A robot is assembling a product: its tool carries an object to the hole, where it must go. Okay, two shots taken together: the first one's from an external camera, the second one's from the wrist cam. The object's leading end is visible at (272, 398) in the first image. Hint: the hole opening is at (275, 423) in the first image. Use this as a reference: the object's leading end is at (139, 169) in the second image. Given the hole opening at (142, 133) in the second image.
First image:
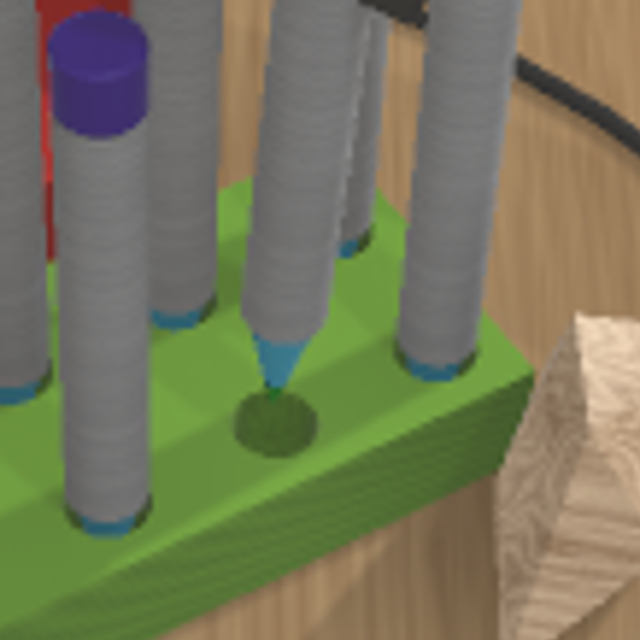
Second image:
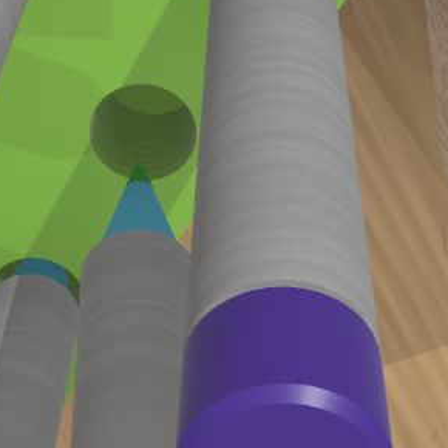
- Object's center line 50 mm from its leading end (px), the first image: (292, 241)
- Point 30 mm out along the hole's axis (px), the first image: (280, 325)
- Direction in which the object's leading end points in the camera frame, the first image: [-0.09, 0.53, 0.84]
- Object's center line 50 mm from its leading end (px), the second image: (139, 370)
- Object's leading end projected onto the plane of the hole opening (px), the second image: (143, 142)
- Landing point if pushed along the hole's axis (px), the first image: (271, 429)
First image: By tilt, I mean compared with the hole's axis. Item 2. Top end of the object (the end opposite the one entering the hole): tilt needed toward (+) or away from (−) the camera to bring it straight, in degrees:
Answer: -4.4°
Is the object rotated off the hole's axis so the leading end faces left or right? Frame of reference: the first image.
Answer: Left
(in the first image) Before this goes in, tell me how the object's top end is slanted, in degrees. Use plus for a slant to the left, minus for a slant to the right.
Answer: -2.4°
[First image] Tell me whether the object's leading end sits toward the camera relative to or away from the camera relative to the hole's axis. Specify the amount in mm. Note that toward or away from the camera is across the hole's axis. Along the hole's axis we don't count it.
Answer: Toward, 1.5 mm
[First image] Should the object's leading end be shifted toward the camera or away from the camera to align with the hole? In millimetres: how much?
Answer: Away, 1.5 mm
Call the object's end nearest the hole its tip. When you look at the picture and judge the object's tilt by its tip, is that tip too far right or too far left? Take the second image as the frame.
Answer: The tip is too far left.
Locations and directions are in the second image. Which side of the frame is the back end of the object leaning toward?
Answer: Right
